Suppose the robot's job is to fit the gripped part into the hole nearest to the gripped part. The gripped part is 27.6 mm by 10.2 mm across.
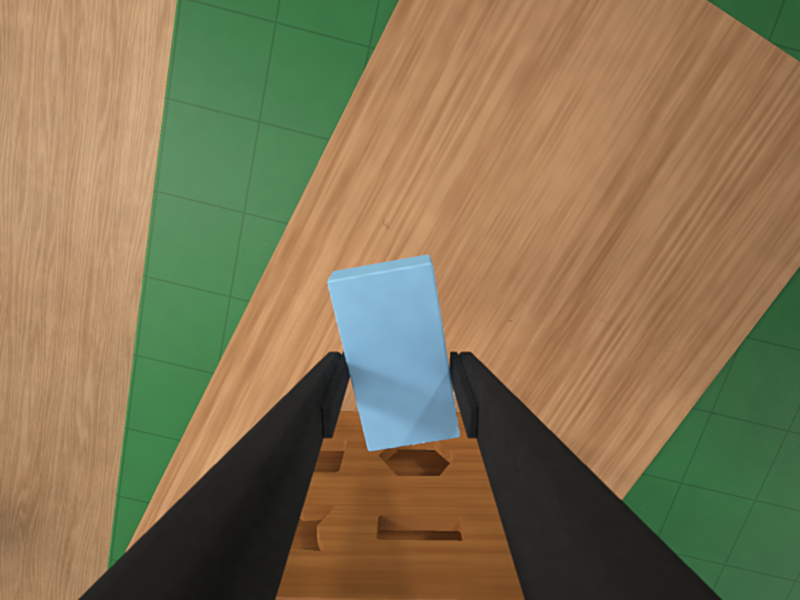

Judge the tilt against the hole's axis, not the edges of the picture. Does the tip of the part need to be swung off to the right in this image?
No.
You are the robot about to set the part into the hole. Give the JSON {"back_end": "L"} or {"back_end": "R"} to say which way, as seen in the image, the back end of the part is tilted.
{"back_end": "L"}
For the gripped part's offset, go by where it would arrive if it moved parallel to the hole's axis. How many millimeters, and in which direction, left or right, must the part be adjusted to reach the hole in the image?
2 mm, right
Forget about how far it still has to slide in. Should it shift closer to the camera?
No
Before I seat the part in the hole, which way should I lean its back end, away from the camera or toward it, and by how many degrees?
Away from the camera, by 8 degrees.
